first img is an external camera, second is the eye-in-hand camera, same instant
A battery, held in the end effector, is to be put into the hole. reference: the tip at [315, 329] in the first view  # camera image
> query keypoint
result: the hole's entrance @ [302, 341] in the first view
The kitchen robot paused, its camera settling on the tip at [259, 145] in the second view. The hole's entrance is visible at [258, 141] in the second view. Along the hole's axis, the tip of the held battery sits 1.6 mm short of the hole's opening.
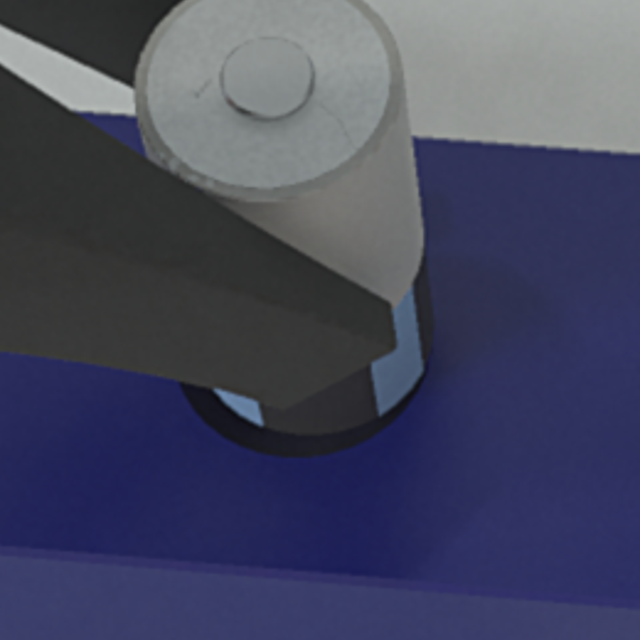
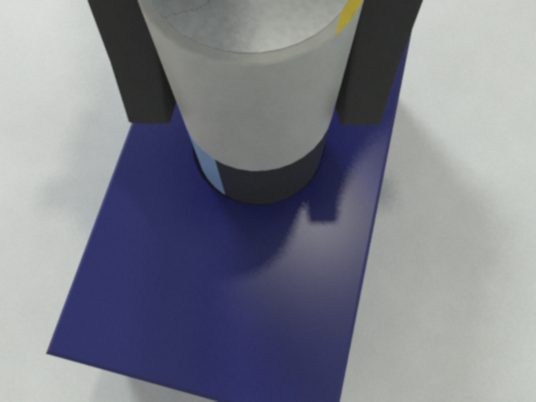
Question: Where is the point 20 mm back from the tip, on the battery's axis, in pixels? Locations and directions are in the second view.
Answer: [257, 97]
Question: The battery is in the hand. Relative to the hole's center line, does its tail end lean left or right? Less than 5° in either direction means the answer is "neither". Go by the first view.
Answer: neither
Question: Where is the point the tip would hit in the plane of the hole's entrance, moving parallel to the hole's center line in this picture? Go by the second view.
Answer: [259, 148]
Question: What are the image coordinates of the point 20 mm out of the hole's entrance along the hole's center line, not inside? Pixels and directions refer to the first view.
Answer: [284, 250]
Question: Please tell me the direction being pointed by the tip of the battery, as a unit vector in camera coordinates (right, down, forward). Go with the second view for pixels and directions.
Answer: [0.00, 0.29, 0.96]
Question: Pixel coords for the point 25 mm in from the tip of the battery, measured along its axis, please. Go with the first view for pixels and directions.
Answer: [293, 213]
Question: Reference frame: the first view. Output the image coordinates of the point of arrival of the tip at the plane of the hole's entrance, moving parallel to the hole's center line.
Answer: [316, 336]
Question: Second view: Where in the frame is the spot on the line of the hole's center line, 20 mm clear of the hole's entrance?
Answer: [256, 94]
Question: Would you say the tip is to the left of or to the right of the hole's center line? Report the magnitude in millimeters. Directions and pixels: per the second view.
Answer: 0 mm
